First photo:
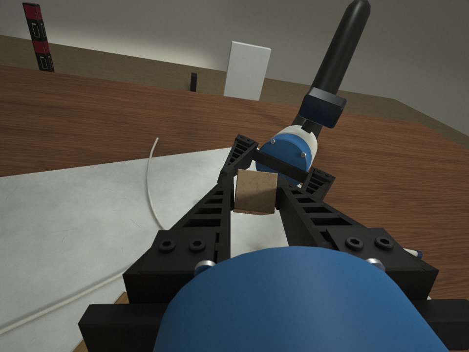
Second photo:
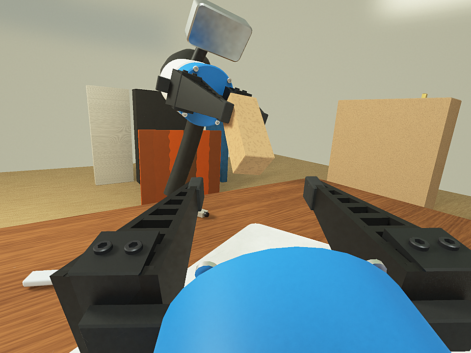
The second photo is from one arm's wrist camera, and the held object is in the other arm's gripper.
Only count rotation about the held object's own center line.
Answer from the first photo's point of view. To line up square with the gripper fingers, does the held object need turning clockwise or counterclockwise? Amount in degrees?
7 deg counterclockwise
